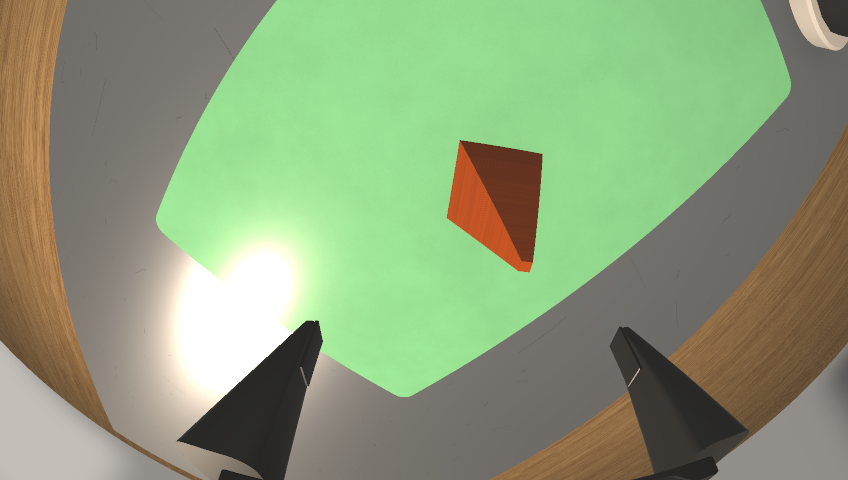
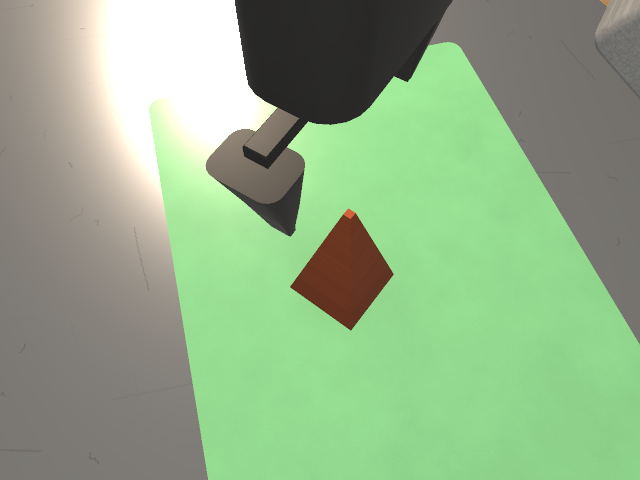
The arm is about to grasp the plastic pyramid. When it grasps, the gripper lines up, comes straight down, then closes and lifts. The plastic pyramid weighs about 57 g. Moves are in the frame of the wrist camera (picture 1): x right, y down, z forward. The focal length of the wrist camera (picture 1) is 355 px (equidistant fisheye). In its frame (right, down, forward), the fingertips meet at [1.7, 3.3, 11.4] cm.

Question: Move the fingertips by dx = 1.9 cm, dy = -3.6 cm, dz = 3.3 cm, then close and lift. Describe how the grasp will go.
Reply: It's held firmly, and lifts cleanly.
